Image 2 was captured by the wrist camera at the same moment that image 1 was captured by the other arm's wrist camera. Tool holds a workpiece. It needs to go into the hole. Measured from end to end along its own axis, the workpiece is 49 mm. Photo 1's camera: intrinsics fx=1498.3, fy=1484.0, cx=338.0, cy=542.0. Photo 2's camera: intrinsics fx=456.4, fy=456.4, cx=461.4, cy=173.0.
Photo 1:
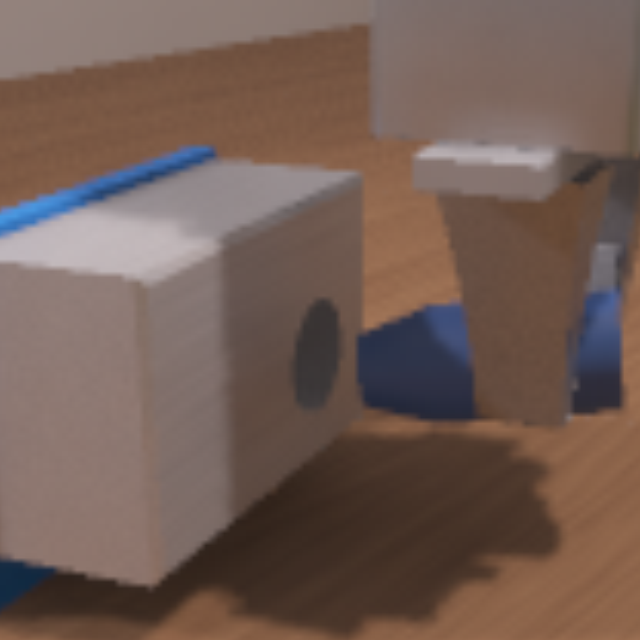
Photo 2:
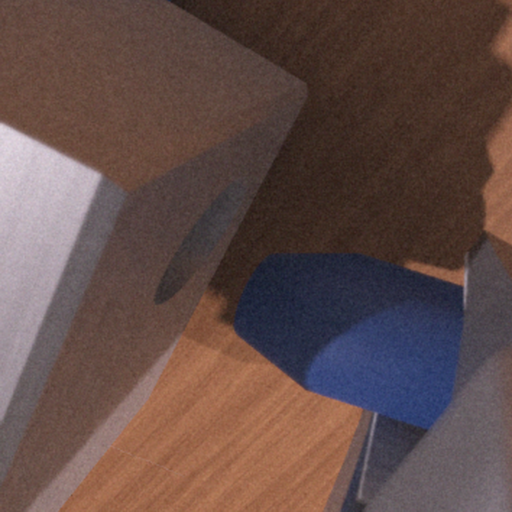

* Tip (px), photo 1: (362, 370)
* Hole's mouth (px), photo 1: (317, 356)
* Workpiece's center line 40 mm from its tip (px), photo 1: (569, 354)
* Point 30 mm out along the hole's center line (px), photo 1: (459, 375)
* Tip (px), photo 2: (258, 293)
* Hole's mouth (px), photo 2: (205, 238)
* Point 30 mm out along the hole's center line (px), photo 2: (366, 319)
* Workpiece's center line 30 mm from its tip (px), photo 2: (424, 346)
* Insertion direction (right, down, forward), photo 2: [-0.84, -0.50, -0.18]
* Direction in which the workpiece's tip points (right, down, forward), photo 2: [-0.95, -0.30, 0.01]
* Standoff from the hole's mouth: 11.8 mm
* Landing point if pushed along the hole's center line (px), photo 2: (193, 261)
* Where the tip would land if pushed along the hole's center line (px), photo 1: (307, 362)
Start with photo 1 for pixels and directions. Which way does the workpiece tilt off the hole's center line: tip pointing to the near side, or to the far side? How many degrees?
Near side, 13°
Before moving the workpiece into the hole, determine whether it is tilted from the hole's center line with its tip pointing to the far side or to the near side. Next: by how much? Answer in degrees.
Near side, 13°
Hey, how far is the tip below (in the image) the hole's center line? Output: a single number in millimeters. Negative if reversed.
1.4
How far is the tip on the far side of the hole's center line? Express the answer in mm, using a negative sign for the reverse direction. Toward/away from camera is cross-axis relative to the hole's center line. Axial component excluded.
-4.8
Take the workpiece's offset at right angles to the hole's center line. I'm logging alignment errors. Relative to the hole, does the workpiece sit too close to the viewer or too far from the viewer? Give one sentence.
It sits too close to the viewer.
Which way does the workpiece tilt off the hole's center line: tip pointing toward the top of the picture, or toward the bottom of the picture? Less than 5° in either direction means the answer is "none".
Down
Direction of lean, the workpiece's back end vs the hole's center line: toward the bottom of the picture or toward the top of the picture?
Up
